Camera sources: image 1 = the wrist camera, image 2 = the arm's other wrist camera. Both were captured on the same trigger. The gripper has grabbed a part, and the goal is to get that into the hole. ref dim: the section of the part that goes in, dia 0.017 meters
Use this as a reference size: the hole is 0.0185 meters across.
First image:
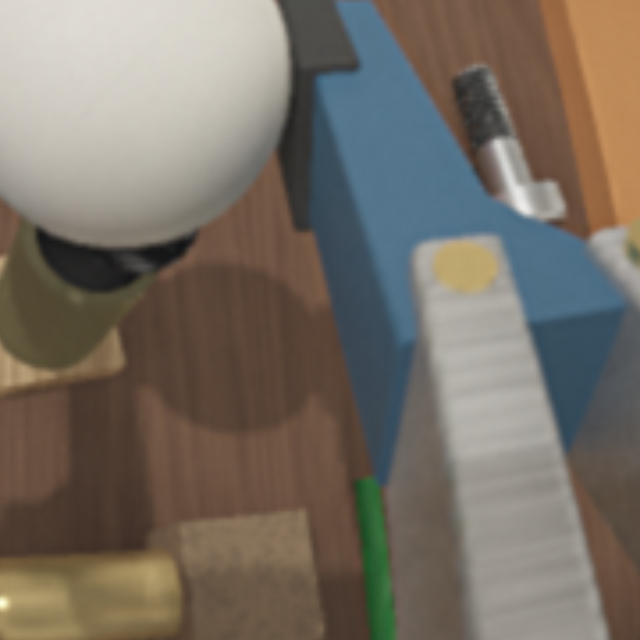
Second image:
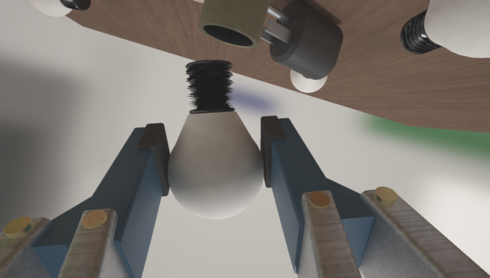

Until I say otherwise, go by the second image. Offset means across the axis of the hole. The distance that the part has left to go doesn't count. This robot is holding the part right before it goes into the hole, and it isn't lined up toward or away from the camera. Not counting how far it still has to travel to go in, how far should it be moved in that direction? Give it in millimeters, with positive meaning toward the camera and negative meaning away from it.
-1.9 mm
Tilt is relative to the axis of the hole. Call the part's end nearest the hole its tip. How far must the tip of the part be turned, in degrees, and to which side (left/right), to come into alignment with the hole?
19 degrees, right
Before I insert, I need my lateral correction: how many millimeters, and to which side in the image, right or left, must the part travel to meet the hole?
4.0 mm, right
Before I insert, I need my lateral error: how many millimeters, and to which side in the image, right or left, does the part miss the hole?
4.0 mm, left
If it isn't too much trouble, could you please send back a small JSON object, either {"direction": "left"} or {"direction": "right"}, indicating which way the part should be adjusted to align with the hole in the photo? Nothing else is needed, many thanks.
{"direction": "right"}
